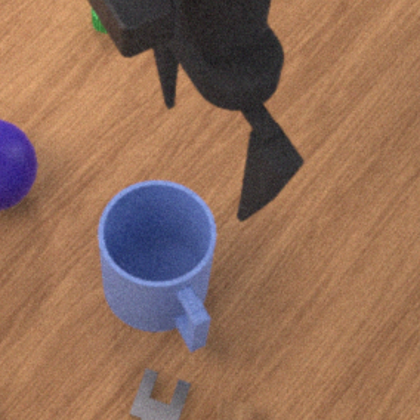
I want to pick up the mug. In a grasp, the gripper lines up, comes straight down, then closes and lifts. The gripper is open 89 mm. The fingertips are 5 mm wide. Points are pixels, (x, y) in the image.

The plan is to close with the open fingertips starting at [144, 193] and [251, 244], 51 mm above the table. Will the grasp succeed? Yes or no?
No
